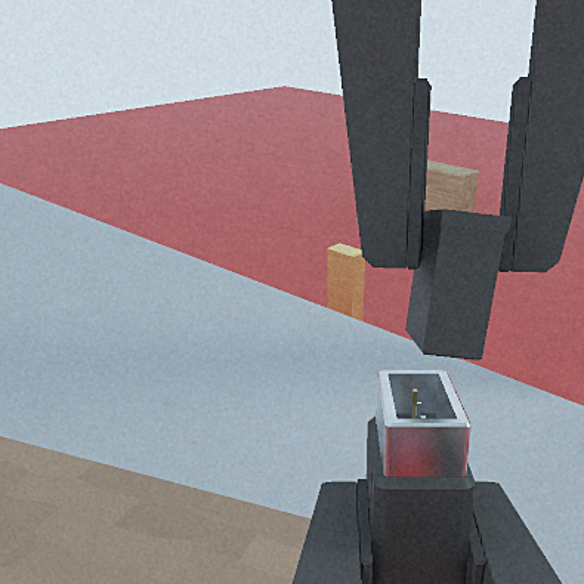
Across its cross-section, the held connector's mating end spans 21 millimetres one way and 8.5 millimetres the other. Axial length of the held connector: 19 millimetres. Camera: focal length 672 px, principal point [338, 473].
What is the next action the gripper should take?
Swing the held connector's tail end 5° left and 7° toward the camera, pivoting on its leading end. Move the held connector 0.27 cm left and 0.09 cm away from the camera. Then guide it straight in.

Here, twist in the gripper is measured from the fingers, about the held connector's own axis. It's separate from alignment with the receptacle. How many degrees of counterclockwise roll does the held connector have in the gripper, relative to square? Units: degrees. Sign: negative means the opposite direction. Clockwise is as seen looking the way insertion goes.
10

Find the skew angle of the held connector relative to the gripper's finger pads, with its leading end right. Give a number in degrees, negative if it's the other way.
-5

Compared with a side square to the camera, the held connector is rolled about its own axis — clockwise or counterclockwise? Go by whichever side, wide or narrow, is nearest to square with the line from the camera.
Counterclockwise
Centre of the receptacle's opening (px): [419, 394]
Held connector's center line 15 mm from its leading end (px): [456, 243]
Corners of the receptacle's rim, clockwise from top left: [387, 373], [438, 373], [457, 419], [397, 419]
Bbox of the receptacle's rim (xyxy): [387, 373, 457, 419]
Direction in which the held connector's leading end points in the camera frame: [-0.11, 0.93, 0.35]
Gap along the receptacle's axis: 0.85 cm
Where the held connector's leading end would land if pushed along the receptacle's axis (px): [436, 397]
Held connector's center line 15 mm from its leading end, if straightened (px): [446, 243]
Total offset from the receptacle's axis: 0.28 cm
